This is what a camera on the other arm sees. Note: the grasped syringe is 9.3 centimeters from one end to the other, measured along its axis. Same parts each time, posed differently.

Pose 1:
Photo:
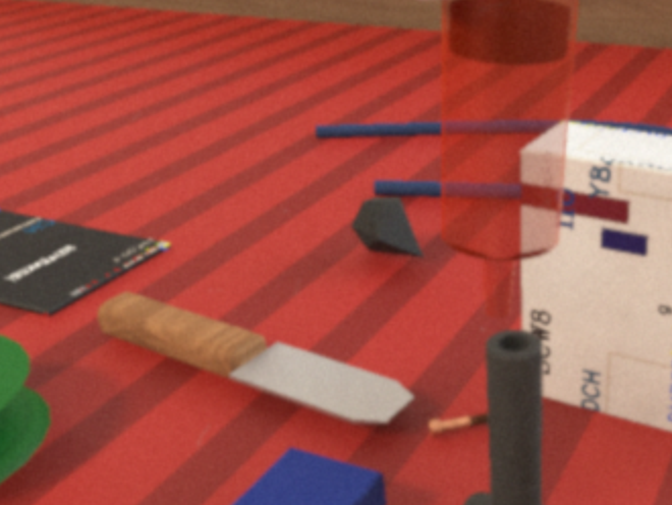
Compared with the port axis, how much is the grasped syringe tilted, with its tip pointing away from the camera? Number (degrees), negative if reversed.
-0.5

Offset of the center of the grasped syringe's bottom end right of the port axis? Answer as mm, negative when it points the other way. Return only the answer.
-2.9

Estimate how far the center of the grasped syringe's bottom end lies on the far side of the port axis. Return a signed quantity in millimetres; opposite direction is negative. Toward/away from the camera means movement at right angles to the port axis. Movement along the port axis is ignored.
-2.5

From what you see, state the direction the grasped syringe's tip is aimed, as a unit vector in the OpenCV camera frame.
[-0.05, 0.85, 0.52]

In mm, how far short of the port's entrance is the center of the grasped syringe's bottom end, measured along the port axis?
7.8 mm

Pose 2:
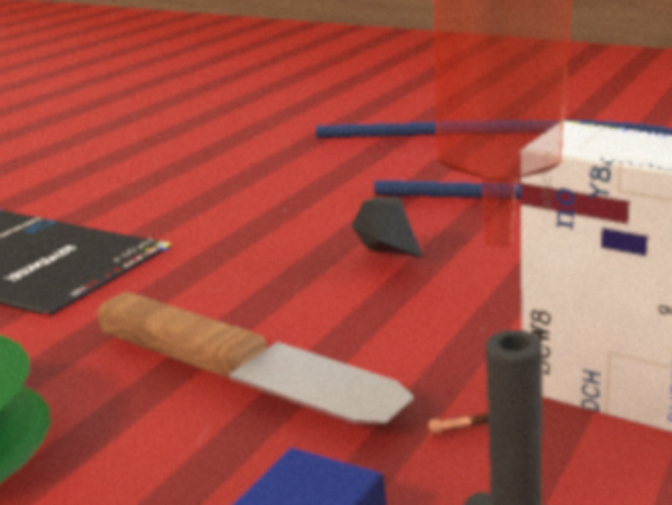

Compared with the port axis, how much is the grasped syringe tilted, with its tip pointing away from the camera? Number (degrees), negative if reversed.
-1.0

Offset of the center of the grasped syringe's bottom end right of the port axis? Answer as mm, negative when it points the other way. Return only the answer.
-2.4

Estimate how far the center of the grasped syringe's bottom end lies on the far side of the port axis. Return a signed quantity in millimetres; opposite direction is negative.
-3.6

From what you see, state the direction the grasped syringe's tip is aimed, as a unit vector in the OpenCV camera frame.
[-0.03, 0.86, 0.52]

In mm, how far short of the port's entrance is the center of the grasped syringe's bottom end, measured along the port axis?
21.4 mm

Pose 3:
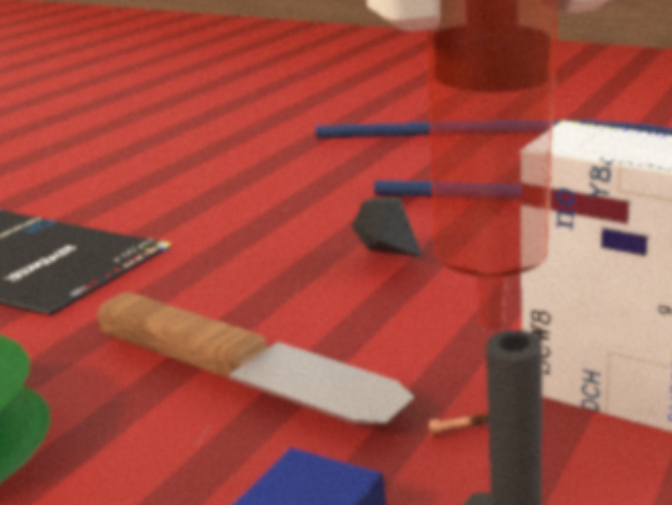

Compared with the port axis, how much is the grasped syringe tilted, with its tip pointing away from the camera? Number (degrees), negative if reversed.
-0.1

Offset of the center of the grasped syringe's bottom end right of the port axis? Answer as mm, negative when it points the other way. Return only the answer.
-4.0

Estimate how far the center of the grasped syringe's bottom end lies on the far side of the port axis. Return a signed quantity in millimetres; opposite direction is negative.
1.6

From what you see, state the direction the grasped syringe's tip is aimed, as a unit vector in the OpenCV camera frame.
[-0.02, 0.85, 0.53]

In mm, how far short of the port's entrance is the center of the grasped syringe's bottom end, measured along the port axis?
3.1 mm

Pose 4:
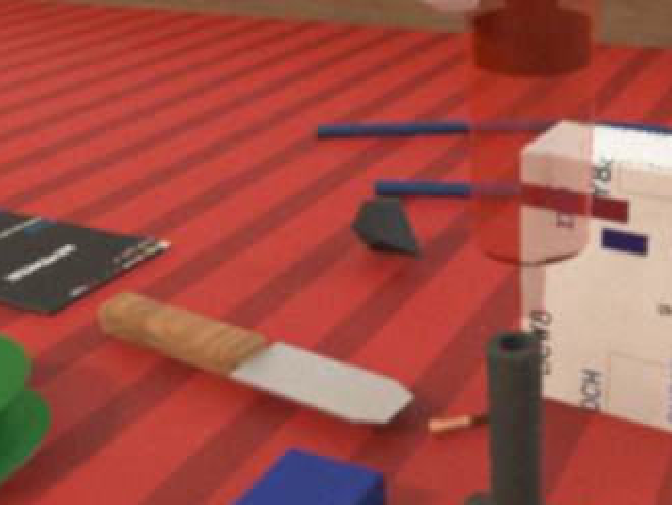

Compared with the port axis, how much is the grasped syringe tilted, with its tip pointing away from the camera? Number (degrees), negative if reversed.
1.2

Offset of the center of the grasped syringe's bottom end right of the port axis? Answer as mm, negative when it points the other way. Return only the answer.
3.0

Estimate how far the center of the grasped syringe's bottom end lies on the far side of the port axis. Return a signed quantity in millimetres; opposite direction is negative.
1.1

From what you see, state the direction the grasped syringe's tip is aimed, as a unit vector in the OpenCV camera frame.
[0.01, 0.84, 0.55]

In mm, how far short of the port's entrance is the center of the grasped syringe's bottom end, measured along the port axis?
5.6 mm

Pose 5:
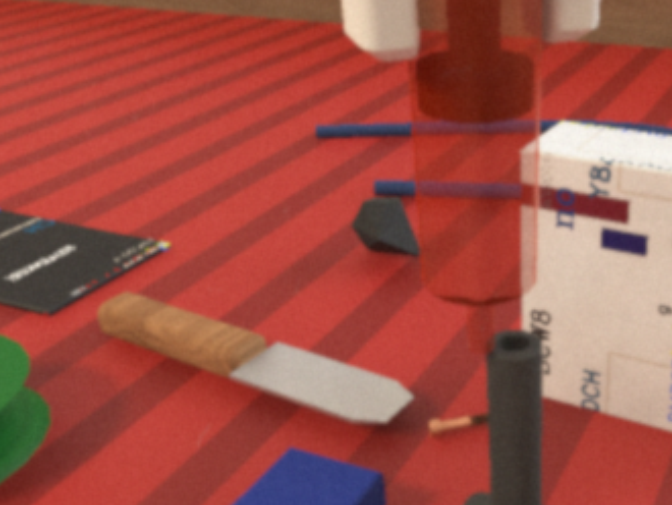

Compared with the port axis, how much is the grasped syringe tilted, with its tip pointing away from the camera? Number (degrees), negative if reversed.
1.9

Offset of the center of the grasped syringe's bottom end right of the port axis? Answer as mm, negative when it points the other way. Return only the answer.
-5.9

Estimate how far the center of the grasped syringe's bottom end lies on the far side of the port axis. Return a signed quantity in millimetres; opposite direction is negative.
-1.9

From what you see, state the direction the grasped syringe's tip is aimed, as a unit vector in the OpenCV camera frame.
[0.00, 0.83, 0.56]

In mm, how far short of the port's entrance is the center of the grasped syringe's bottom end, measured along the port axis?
0.4 mm
